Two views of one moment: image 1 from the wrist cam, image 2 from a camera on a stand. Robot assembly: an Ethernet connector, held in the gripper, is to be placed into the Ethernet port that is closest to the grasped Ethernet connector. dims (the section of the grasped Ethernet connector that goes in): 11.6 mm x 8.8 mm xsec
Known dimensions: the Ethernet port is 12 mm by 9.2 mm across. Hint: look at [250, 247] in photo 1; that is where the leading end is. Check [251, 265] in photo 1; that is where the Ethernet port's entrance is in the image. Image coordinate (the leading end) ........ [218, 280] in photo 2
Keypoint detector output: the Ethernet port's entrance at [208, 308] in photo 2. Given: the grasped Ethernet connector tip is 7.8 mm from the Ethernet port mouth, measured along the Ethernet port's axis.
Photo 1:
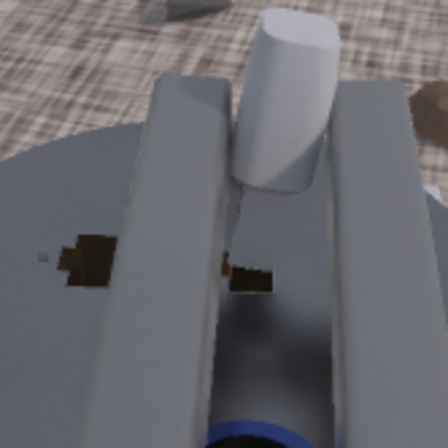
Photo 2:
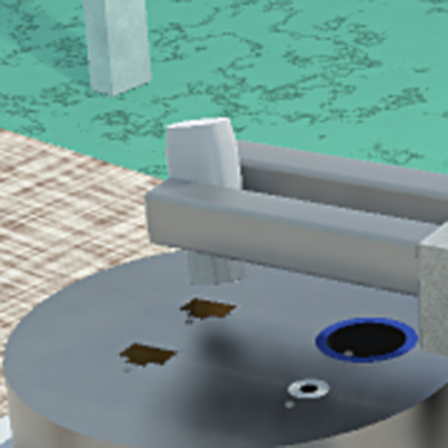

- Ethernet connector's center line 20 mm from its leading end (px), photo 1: [276, 136]
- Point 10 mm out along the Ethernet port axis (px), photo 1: [251, 221]
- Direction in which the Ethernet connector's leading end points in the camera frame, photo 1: [-0.19, 0.93, 0.31]
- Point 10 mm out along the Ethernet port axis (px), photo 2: [205, 269]
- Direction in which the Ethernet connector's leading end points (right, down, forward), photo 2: [0.15, 0.96, 0.22]
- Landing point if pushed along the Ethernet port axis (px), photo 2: [221, 310]
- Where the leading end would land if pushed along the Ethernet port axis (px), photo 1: [250, 281]
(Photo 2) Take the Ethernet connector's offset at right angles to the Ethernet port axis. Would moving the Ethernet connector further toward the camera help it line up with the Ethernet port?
No
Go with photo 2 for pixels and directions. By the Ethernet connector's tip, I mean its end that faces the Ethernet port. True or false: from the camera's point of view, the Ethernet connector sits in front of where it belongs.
True
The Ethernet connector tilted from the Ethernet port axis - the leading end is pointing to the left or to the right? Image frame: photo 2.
Right
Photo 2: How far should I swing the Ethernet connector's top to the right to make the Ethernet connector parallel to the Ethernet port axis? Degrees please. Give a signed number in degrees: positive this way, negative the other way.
+4
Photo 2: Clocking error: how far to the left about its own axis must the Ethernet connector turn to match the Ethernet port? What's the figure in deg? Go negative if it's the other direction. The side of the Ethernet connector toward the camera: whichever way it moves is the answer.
-1
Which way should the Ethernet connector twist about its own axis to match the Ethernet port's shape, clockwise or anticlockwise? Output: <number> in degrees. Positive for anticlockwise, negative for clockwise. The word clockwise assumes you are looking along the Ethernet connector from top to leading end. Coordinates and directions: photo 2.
+1
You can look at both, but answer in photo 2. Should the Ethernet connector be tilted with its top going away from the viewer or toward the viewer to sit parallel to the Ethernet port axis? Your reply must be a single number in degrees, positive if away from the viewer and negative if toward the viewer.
-15
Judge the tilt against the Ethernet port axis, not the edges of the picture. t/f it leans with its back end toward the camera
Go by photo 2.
false
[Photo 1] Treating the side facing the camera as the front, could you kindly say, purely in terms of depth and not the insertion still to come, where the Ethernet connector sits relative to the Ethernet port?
In front of it
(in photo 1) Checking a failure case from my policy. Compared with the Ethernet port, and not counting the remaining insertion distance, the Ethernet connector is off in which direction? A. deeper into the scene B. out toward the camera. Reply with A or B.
B
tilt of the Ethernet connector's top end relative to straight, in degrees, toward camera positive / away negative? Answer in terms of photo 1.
-11°
